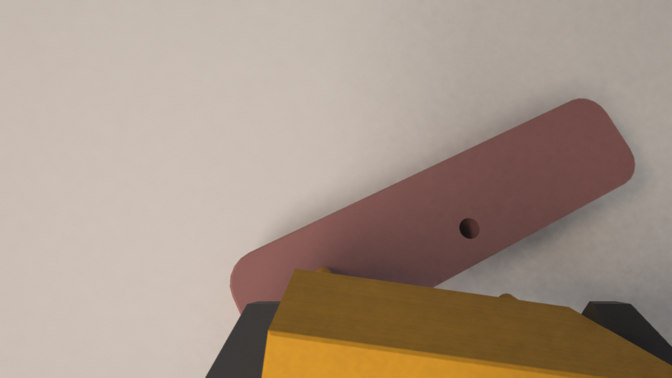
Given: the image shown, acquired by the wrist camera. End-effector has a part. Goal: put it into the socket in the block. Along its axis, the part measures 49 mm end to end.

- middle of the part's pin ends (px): [414, 289]
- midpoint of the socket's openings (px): [396, 266]
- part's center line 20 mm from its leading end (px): [434, 318]
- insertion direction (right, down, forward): [-0.12, 0.25, 0.96]
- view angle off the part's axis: 17°
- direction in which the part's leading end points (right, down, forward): [0.00, -0.03, 1.00]
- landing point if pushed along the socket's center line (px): [411, 290]
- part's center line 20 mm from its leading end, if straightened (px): [447, 284]
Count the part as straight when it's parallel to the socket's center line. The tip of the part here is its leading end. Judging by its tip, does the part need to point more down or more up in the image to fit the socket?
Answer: down
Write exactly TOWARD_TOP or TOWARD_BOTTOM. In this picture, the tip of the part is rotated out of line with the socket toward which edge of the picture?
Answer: TOWARD_TOP
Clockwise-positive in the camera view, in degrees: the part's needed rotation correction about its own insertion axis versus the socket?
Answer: -34°
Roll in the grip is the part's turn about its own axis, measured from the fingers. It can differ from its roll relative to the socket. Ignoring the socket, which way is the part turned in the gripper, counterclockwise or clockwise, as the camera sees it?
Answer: It's turned clockwise in the gripper.
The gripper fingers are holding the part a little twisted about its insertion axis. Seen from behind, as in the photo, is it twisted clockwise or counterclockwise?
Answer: Clockwise
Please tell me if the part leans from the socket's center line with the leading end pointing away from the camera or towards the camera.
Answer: away
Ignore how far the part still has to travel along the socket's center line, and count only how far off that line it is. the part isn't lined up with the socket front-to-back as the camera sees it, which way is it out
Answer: back, away from the camera
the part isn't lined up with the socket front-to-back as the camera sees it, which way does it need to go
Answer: forward, toward the camera
